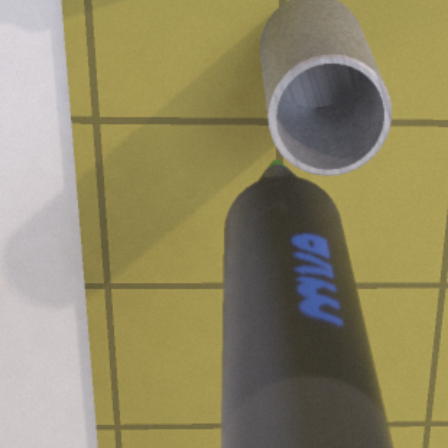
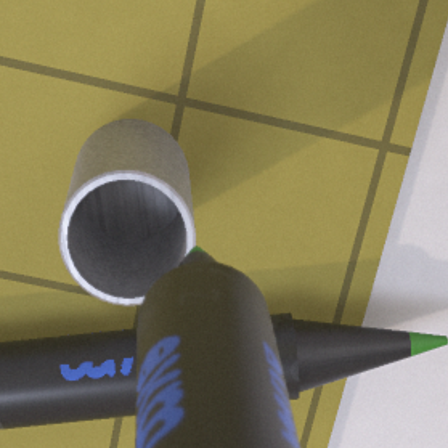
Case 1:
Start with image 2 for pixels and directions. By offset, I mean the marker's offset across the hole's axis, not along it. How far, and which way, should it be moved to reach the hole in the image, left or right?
9.4 mm left
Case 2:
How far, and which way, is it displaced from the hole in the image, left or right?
9.4 mm right
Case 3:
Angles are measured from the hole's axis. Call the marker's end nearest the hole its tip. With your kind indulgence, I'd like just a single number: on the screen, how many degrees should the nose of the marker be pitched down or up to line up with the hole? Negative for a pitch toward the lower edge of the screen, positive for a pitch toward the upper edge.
-2°
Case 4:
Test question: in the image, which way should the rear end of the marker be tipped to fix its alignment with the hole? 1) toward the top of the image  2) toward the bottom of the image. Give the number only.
1
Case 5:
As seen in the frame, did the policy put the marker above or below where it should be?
Above
